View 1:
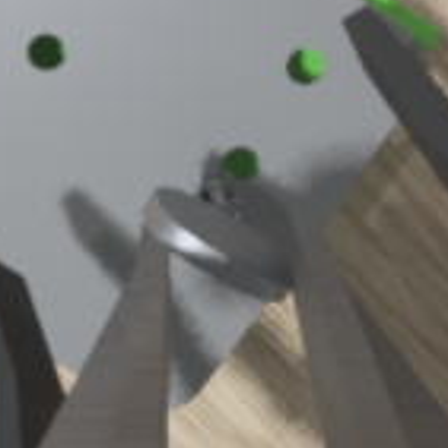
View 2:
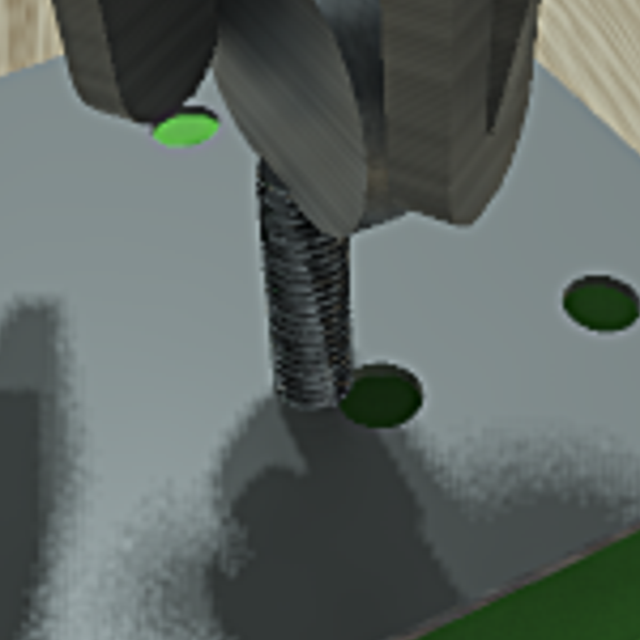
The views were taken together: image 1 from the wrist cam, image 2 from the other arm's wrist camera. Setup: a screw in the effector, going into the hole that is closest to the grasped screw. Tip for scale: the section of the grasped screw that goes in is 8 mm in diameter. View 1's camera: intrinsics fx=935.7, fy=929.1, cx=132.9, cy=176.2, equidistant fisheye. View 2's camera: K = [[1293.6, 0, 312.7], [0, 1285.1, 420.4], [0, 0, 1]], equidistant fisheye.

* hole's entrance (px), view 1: (240, 164)
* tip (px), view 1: (215, 181)
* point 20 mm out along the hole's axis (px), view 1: (246, 196)
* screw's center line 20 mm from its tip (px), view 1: (218, 211)
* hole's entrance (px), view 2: (380, 395)
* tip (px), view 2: (313, 383)
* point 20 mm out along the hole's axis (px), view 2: (378, 249)
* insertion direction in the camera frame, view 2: [0.05, 0.63, 0.77]
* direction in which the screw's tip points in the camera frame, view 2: [0.04, 0.66, 0.75]
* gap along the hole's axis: 1.9 mm
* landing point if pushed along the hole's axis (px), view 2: (313, 396)
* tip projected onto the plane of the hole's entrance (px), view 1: (215, 178)

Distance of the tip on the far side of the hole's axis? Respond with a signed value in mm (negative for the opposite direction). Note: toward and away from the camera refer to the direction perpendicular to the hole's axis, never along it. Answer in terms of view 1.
2.5

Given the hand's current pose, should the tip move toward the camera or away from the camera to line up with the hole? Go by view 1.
toward

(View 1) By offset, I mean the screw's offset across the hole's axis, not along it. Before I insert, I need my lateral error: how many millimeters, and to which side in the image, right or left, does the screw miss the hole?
6.1 mm, left

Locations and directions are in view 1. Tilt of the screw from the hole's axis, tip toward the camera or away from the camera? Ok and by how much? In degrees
away, 2.1 degrees

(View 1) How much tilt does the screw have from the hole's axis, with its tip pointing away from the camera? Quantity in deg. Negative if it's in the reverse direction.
2.1

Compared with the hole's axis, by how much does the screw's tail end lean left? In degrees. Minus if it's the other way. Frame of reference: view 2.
-0.7
